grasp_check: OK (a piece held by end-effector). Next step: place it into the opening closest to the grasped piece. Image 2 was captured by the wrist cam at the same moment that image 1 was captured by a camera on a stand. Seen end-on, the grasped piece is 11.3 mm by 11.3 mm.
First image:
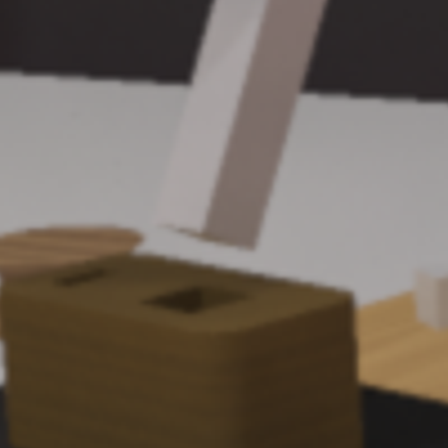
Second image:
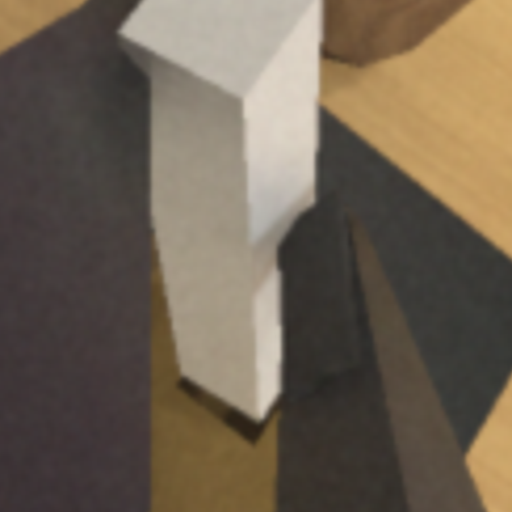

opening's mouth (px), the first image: (195, 299)
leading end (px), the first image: (203, 236)
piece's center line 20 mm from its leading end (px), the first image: (239, 108)
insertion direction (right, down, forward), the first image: [0.08, 0.95, 0.29]
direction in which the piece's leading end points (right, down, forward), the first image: [-0.27, 0.96, 0.02]
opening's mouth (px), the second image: (242, 375)
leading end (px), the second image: (244, 359)
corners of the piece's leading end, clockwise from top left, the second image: (230, 300), (308, 345), (259, 421), (181, 373)
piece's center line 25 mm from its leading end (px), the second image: (239, 278)
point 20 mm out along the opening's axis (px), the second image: (298, 361)
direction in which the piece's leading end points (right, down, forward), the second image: [0.06, 0.47, 0.88]
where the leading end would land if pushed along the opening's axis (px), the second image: (221, 365)
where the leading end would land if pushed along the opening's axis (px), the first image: (207, 295)
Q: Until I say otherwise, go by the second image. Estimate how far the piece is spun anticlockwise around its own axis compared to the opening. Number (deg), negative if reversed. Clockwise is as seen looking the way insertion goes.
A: 0.0
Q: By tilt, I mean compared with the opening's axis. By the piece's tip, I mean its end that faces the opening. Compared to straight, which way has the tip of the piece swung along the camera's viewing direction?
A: Away from the camera
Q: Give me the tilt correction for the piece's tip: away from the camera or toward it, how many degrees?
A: Toward the camera, 16.4°
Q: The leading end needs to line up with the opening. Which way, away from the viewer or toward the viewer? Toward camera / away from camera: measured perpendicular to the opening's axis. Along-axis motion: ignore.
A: away
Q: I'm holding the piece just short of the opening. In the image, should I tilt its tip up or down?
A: Up
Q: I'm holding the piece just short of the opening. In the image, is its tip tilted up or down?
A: Down
